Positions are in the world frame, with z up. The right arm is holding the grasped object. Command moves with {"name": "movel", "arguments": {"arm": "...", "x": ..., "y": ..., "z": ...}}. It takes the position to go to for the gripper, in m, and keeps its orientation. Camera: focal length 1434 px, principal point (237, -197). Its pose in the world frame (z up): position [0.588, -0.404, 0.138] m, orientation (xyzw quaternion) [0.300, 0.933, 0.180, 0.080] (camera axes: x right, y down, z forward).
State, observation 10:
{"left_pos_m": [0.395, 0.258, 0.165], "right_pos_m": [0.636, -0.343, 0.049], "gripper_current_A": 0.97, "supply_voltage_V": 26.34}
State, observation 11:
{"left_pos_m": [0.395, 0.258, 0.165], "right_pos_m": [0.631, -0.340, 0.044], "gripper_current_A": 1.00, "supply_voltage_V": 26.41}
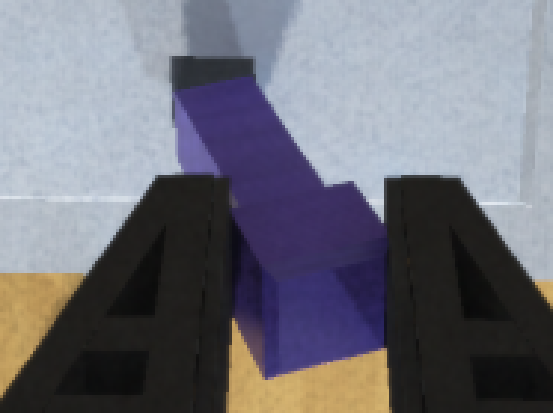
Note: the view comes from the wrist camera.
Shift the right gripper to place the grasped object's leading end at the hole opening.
{"name": "movel", "arguments": {"arm": "right", "x": 0.631, "y": -0.341, "z": 0.041}}

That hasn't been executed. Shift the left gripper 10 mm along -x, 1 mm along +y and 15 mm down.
{"name": "movel", "arguments": {"arm": "left", "x": 0.385, "y": 0.259, "z": 0.150}}

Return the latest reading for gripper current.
1.00 A
